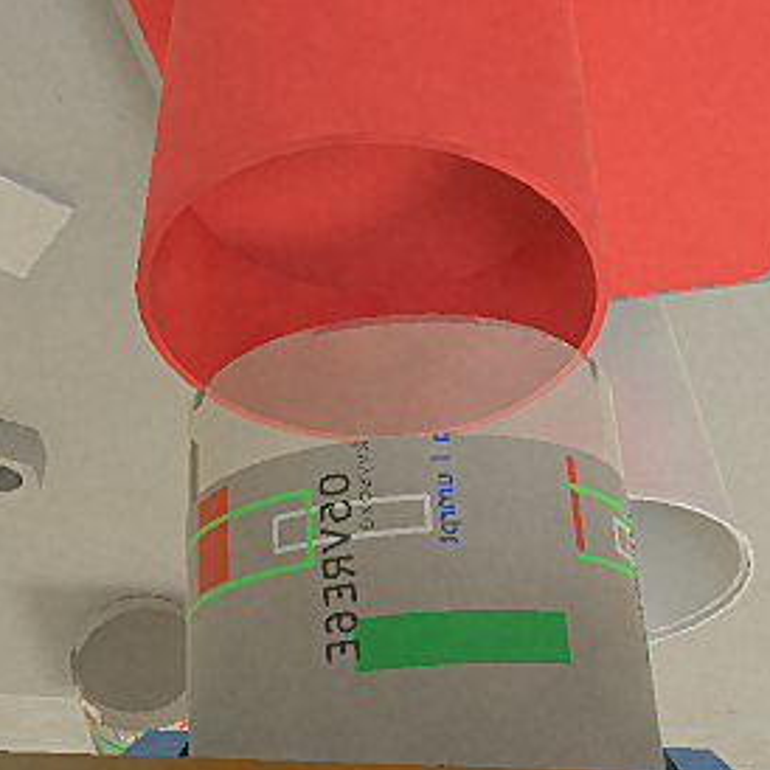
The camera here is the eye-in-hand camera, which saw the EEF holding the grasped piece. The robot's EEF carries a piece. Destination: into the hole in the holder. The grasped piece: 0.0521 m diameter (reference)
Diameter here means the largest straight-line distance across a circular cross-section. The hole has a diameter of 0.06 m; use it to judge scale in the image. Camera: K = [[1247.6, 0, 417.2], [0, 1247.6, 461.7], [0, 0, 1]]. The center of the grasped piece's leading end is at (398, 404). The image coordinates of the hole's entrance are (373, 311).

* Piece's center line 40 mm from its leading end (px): (423, 729)
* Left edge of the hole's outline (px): (150, 311)
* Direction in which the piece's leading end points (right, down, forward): [-0.07, -0.93, 0.35]
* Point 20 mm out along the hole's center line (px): (373, 434)
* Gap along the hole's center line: 0.0185 m
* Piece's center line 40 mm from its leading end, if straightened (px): (402, 709)

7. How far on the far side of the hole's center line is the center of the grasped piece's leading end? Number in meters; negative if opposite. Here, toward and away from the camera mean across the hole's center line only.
-0.0044

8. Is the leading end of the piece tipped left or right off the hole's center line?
Left

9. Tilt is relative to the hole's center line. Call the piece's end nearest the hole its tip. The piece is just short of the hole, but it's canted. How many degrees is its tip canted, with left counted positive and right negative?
+3°

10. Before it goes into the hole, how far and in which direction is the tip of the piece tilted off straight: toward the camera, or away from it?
12° toward the camera

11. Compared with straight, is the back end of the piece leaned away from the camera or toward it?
Away from the camera
